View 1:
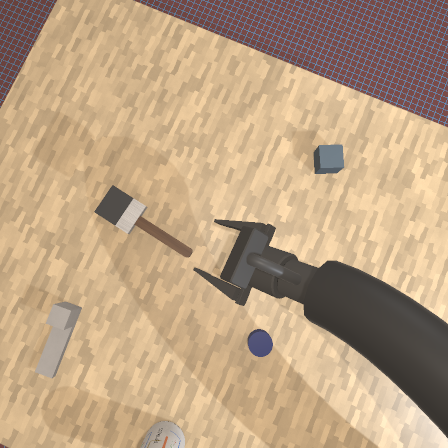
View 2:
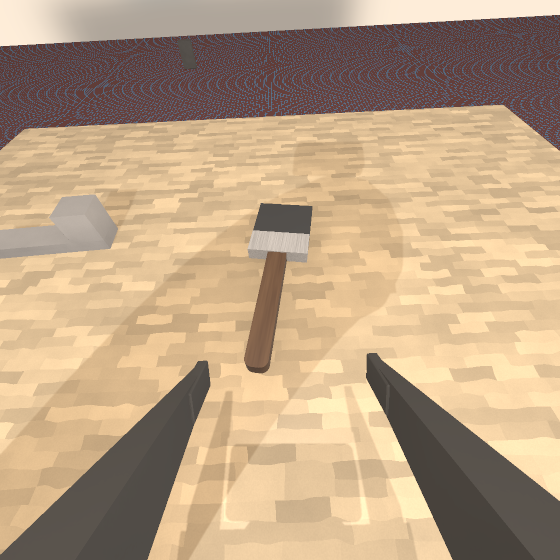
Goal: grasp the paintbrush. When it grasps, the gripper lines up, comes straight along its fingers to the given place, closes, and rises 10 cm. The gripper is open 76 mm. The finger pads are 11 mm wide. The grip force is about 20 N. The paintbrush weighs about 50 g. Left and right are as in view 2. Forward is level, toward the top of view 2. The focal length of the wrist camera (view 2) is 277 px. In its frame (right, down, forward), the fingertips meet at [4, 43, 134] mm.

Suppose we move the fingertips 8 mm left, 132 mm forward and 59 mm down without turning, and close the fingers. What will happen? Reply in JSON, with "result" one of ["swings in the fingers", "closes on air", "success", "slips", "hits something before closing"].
{"result": "success"}
